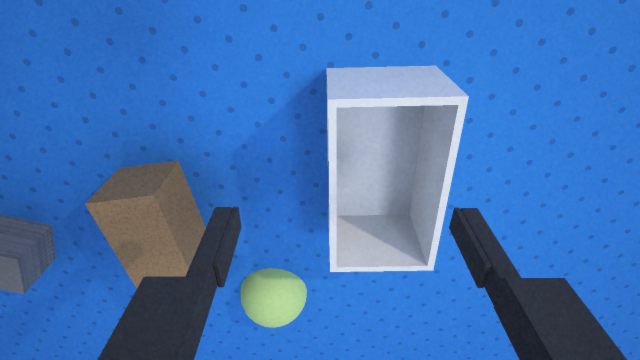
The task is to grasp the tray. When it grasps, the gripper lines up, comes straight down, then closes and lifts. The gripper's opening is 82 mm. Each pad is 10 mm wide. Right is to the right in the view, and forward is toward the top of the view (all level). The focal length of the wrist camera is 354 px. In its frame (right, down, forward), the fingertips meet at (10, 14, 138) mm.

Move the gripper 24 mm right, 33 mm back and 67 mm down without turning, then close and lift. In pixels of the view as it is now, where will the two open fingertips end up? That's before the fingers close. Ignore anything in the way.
(307, 190) and (444, 191)

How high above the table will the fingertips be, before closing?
37 mm

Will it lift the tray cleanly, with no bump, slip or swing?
Yes

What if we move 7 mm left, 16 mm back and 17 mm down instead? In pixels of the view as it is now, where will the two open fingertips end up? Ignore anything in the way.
(235, 221) and (416, 222)

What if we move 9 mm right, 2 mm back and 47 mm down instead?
(276, 162) and (438, 162)

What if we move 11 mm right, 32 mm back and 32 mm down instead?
(281, 226) and (440, 227)
